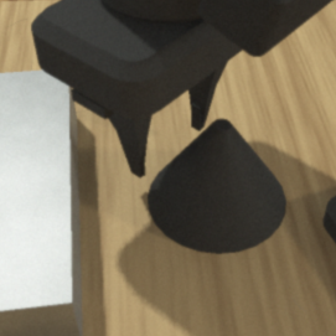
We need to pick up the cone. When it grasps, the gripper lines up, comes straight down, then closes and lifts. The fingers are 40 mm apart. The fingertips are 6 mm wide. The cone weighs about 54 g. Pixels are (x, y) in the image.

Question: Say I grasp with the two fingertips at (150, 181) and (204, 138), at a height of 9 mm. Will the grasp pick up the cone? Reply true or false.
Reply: false
